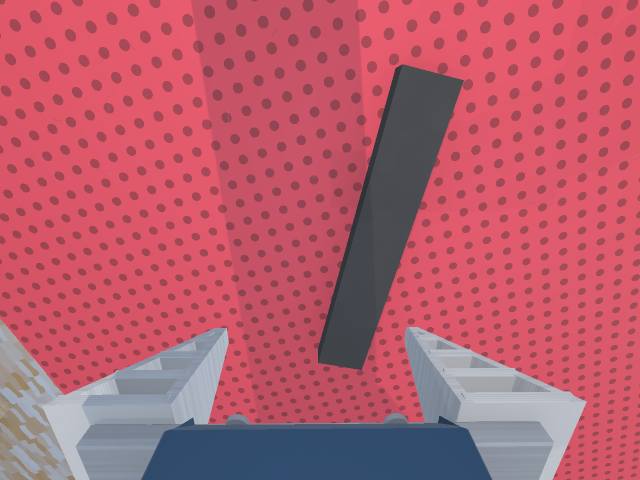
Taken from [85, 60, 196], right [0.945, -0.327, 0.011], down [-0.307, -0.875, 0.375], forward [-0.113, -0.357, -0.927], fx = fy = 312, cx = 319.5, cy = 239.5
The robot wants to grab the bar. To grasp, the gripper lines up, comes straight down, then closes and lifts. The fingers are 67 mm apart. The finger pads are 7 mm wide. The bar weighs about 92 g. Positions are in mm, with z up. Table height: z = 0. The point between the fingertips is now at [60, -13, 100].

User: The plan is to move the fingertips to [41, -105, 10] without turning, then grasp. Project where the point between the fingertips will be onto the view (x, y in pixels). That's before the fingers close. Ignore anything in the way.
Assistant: [332, 356]

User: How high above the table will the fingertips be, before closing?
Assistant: 10 mm

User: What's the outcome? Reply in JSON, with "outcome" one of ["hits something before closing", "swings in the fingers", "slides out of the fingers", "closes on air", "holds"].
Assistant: {"outcome": "holds"}

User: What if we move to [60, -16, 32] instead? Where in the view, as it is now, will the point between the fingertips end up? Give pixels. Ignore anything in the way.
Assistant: [317, 261]

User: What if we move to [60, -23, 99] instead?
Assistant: [324, 351]

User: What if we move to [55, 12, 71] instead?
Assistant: [287, 249]

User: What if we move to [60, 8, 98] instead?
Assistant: [299, 285]
